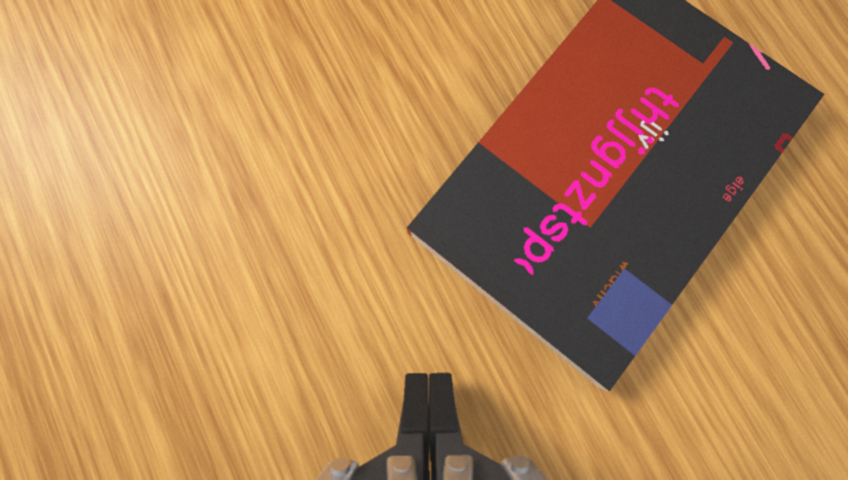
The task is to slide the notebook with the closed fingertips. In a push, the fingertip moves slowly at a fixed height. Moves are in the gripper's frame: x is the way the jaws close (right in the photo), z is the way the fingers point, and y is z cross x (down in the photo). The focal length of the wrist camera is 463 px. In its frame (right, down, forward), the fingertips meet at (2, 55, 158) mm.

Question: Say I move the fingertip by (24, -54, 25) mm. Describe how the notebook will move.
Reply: It slides, and turns clockwise by about 10° (seen from above).
